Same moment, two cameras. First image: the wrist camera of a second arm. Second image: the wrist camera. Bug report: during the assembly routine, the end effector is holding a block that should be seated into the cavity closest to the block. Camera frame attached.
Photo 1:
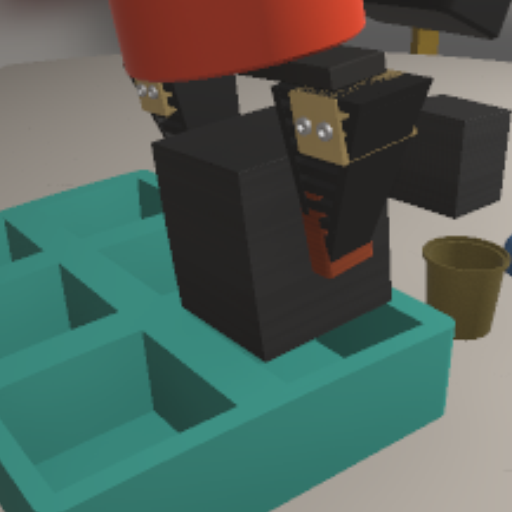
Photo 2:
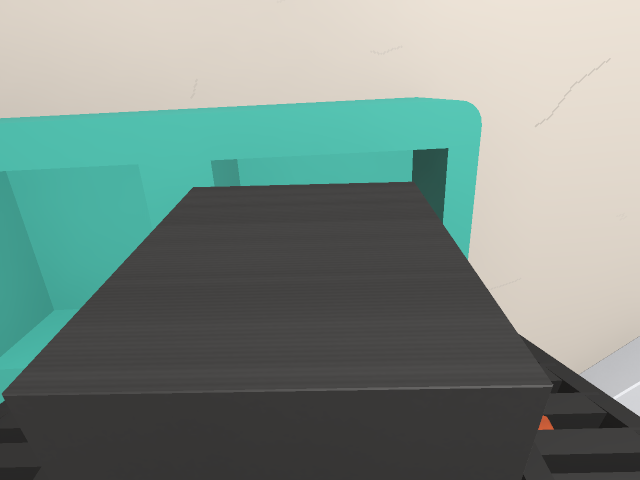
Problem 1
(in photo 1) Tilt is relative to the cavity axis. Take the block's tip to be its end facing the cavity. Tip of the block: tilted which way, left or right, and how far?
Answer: 5° to the right
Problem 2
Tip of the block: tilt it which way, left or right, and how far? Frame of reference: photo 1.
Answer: 5° to the left
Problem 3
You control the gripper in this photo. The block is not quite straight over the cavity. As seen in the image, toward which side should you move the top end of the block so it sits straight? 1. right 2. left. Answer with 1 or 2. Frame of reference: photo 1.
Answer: 1
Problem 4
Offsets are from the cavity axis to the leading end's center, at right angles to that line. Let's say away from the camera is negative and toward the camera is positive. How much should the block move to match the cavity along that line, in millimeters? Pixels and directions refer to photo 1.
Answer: +4.1 mm
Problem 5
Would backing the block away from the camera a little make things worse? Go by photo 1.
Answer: Yes
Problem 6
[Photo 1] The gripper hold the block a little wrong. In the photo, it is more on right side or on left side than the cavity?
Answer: Left side
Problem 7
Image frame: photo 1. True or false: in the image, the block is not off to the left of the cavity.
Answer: False
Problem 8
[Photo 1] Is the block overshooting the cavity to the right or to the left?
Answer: left
